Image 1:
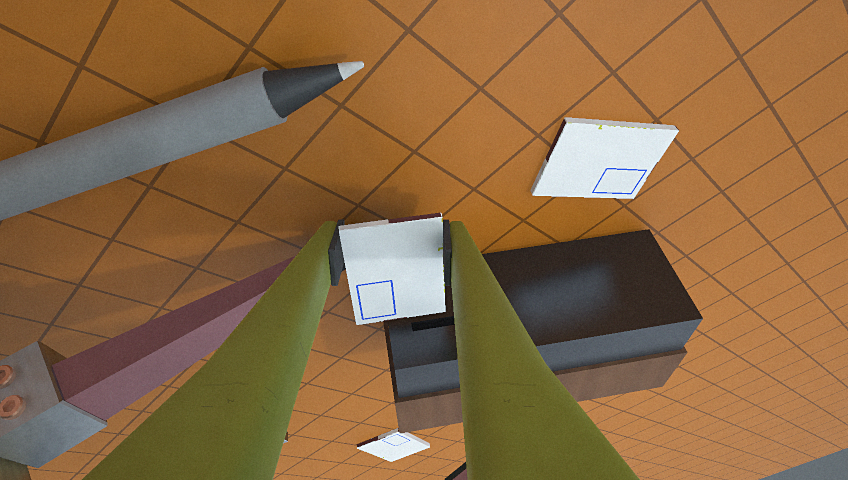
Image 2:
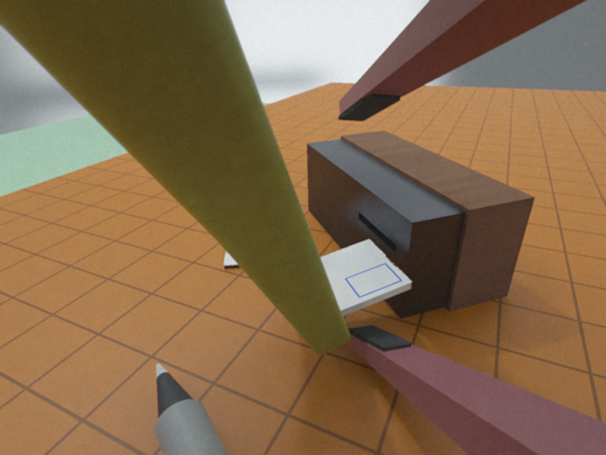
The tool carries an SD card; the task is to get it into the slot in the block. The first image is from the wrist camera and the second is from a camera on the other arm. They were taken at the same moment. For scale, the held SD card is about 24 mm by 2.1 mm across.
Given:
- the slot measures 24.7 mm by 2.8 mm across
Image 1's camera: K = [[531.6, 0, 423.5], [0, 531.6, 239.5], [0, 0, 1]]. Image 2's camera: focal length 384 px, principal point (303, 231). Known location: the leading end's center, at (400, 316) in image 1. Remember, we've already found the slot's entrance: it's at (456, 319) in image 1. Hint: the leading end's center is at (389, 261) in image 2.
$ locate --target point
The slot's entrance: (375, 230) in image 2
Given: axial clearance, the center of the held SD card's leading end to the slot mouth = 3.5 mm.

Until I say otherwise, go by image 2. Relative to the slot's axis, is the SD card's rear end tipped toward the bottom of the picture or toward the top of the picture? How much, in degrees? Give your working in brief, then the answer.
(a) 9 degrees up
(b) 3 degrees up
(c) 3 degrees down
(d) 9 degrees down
Leading end at (389, 261)
10 mm back along its center line: (358, 273)
If it were straight, that would be at (357, 268)
The difference has a component of 5.2 px toward the bottom of the picture
At about 3.58 px/mm, that's 5.2 / 3.58 = 1.5 mm
Its rear end leans asin(1.5 / 10) = 9° that way, so its leading end points toward the top of the picture
Final answer: d
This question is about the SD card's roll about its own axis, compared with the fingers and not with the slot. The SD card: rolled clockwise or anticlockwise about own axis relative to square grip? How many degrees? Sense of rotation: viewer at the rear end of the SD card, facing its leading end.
Anticlockwise, 9 degrees
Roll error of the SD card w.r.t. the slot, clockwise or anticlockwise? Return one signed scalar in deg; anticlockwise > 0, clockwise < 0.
0
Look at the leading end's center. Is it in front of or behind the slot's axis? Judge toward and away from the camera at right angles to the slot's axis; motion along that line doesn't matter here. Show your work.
Image 2: leading end at (389, 261), slot at (375, 230)
Image 1: leading end at (400, 316), slot at (456, 319)
Let g be the gap along the axis, d the offset away from image 2's camera, and s the offset downward in image 2
s ≈ 9.9 mm
In image 2 it looks -2.1 mm out along the axis: 0.9 g + 0.44 d - 0.02 s = -2.1
In image 1 it looks -14.9 mm across the axis (right is positive): 0.66 d - 0.75 s = -14.9
Solving: g = 3.4 mm, d = -11.3 mm
Final answer: In front
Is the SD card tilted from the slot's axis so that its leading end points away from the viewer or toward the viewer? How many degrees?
Toward, 6 degrees
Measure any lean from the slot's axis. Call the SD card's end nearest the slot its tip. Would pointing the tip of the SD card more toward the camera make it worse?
Yes
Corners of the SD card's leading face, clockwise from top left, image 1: (356, 319), (443, 306), (445, 312), (356, 325)
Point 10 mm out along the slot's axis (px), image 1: (457, 299)
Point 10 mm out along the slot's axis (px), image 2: (347, 236)
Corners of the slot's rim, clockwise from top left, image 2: (358, 211), (396, 245), (395, 253), (358, 218)
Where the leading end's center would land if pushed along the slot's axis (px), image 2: (400, 259)
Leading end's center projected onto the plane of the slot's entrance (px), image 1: (401, 322)
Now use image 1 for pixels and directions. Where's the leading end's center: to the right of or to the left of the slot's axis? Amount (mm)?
Left, 15.0 mm
